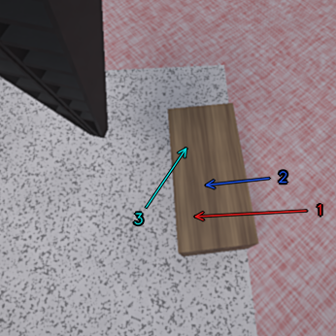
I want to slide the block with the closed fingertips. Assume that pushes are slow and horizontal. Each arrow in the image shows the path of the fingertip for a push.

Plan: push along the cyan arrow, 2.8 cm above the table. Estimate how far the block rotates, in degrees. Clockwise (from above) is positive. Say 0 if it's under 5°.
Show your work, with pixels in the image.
The push goes from [146, 207] to [185, 148].
In the image, it goes mostly up.
The center of mass is at [207, 179].
The push's line passes left of the center of mass.
Pushing up, left of the center of mass, turns it clockwise.
Answer: 19
